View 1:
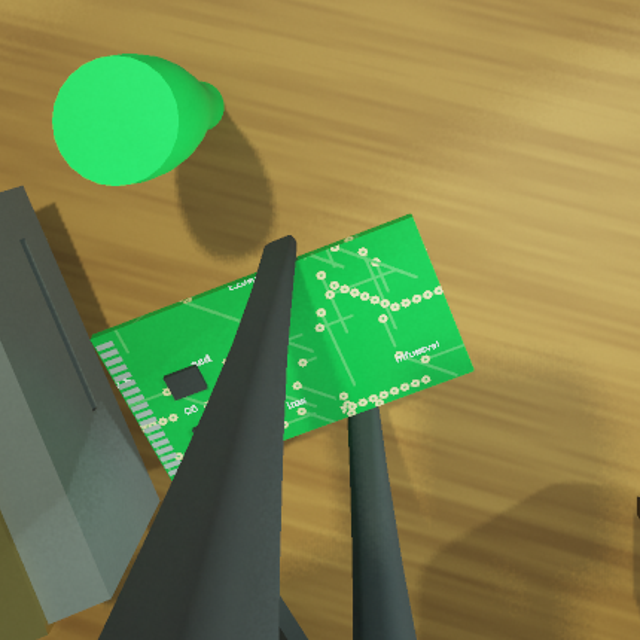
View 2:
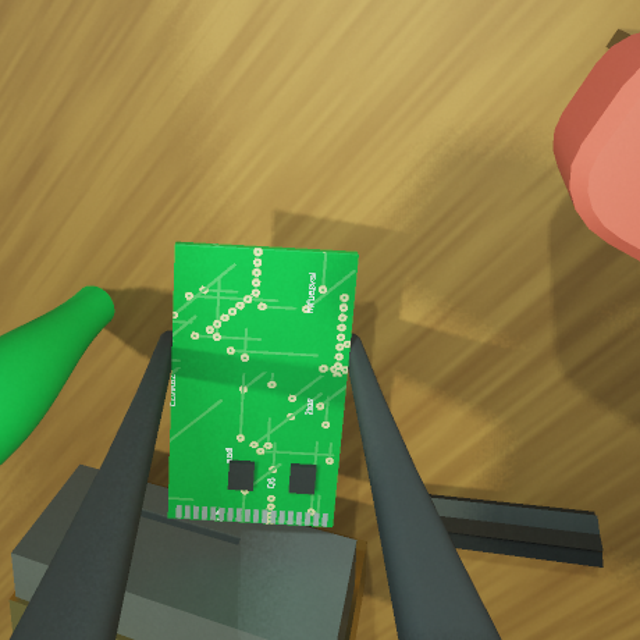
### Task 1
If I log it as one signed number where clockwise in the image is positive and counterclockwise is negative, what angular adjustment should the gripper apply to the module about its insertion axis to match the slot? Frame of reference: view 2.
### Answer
17°
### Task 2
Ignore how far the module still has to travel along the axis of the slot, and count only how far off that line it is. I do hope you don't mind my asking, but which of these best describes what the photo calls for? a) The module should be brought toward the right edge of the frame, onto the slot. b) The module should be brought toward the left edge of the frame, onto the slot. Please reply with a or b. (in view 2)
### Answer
b
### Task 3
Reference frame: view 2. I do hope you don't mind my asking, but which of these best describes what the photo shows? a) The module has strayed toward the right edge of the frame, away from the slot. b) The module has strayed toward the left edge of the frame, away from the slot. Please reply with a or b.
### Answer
a
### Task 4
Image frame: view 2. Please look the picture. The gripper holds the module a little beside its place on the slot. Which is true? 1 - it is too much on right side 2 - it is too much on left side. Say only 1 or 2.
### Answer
1
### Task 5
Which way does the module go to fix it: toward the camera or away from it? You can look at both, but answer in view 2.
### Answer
Away from the camera, 10 mm.
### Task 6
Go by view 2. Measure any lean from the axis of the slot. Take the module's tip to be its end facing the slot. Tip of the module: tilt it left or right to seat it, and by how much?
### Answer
Right by 3°
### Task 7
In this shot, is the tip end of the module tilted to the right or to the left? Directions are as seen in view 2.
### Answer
It's tilted to the left.
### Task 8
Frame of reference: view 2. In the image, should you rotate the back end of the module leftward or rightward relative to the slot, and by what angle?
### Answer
Leftward, 3°
